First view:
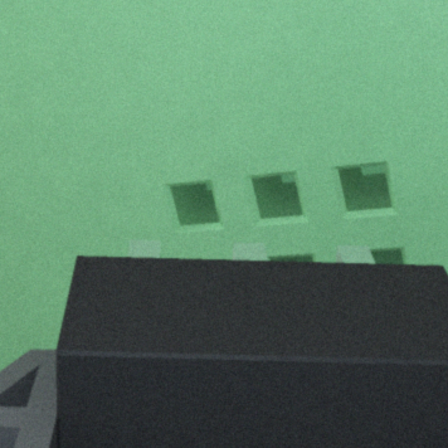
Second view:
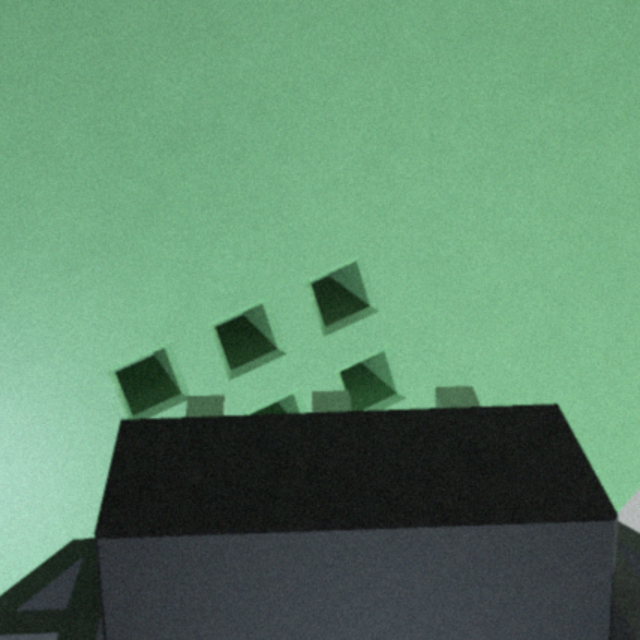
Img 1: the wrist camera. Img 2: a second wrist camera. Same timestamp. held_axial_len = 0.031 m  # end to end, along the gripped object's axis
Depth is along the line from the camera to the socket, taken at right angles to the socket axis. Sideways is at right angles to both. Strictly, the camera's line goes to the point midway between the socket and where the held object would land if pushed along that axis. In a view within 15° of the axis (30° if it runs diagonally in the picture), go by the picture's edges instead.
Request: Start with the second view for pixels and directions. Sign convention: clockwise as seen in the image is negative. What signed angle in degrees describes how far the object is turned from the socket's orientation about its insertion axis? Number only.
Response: -15.8
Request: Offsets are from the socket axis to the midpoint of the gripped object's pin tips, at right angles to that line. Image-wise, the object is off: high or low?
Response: Low
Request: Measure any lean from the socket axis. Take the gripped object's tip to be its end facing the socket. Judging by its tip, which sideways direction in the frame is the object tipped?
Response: Right
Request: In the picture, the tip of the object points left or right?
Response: right
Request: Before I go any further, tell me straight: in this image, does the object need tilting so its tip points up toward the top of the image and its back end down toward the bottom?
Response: No
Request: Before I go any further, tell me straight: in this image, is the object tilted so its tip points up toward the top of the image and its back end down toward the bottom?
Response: Yes
